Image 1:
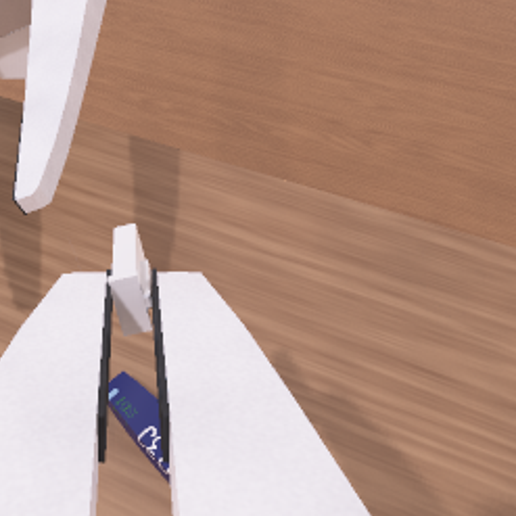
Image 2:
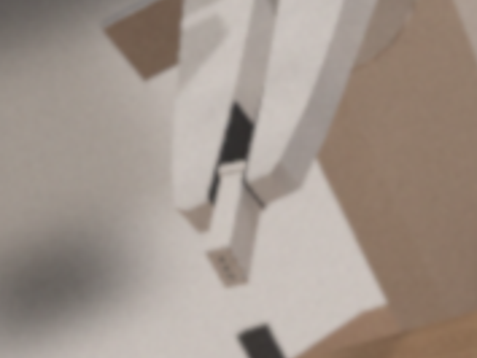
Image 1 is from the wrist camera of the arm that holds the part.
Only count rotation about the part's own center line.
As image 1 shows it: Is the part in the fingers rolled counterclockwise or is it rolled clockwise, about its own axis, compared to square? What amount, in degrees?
counterclockwise, 14°
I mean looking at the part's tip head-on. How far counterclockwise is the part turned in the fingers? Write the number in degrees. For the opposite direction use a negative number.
-14
